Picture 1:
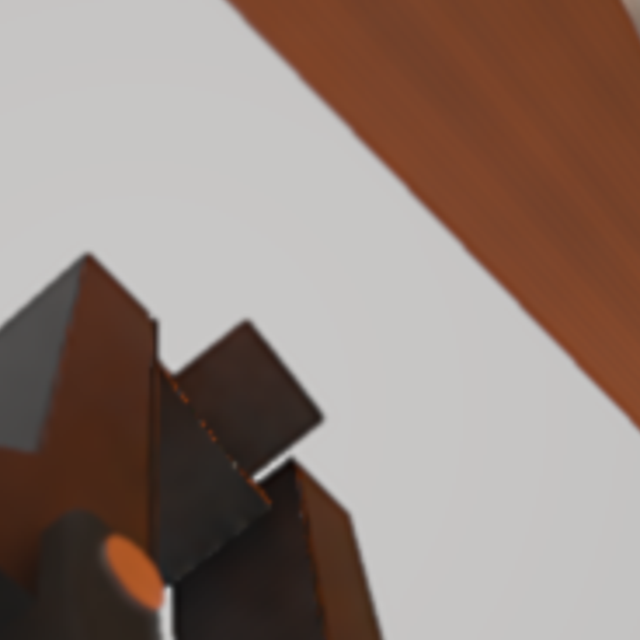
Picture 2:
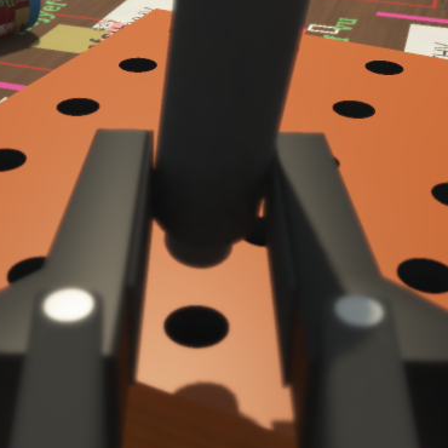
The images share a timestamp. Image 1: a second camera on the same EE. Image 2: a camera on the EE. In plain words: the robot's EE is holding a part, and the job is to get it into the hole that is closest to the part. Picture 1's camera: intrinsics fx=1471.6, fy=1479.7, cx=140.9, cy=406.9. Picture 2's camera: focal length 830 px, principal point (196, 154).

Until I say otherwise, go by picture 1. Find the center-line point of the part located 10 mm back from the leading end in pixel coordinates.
(193, 441)
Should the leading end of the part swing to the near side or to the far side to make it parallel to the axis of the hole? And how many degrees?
near side, 14 degrees
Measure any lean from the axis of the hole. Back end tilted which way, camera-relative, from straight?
Toward the camera.
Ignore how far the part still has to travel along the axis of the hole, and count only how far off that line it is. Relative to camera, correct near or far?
Far
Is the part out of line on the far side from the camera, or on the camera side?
On the camera side, 2 mm.
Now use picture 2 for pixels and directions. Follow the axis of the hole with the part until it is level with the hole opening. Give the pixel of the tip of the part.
(195, 334)
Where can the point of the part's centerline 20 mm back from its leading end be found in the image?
(214, 148)
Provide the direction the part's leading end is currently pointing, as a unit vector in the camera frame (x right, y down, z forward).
[-0.12, 0.75, 0.65]
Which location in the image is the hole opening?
(196, 326)
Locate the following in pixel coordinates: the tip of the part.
(198, 243)
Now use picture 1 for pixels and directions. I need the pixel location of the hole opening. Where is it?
(461, 212)
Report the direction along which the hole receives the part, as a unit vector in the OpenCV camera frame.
[0.74, -0.60, -0.31]
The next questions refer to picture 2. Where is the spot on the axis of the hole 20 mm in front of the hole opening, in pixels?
(199, 228)
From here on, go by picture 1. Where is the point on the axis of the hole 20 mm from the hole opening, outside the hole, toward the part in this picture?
(272, 364)
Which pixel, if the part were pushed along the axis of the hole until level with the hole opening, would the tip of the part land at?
(468, 223)
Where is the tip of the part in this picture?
(287, 367)
